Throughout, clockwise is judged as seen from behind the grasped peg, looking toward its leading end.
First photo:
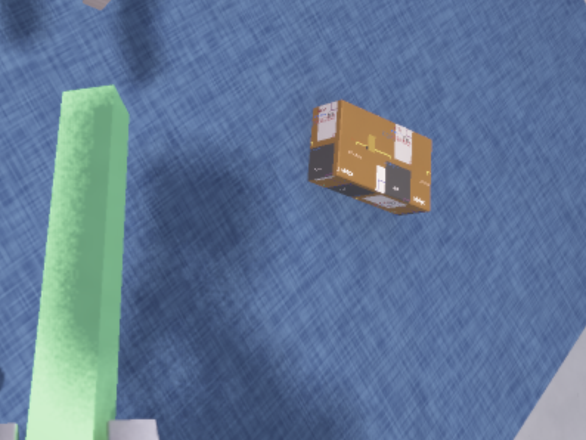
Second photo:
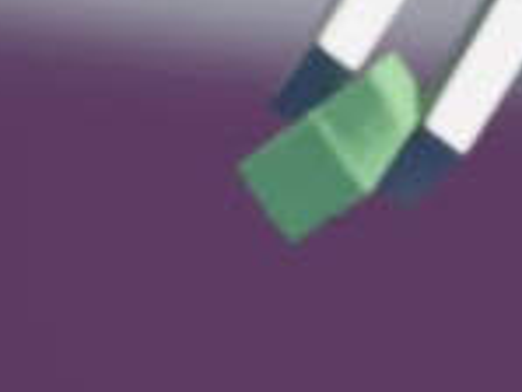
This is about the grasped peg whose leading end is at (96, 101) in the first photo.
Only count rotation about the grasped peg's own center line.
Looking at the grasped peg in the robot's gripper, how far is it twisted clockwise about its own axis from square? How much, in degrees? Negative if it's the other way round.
-17
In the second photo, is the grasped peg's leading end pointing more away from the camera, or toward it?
toward
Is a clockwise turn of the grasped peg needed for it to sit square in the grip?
yes
